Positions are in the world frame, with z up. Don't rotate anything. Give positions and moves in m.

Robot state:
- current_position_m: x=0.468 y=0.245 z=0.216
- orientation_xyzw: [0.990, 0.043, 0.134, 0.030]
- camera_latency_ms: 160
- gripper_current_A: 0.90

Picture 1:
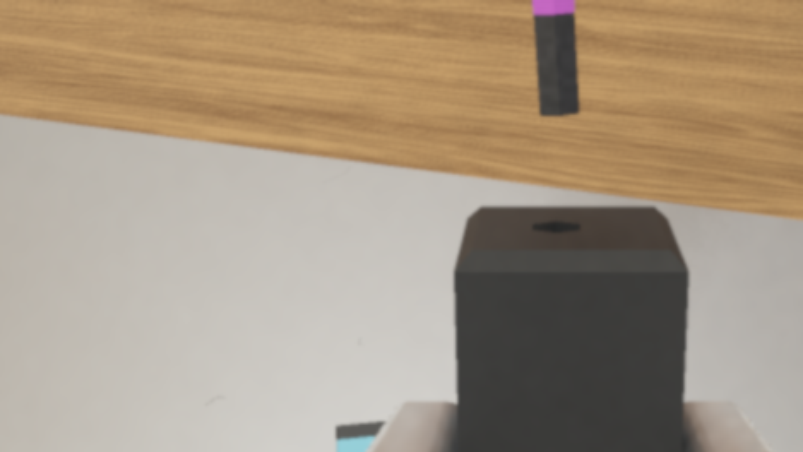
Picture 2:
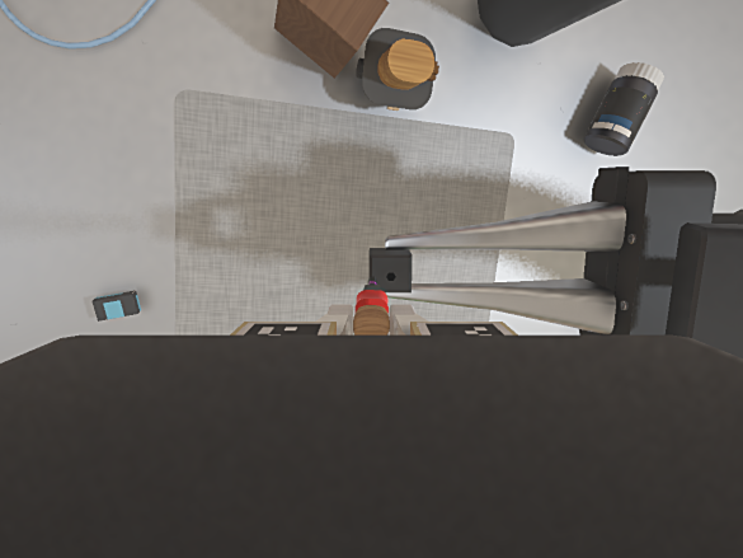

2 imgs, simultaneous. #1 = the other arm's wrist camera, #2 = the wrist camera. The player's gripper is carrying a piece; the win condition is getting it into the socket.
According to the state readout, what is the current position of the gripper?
x=0.468 y=0.245 z=0.216

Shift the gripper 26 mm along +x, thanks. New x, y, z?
x=0.494 y=0.245 z=0.216
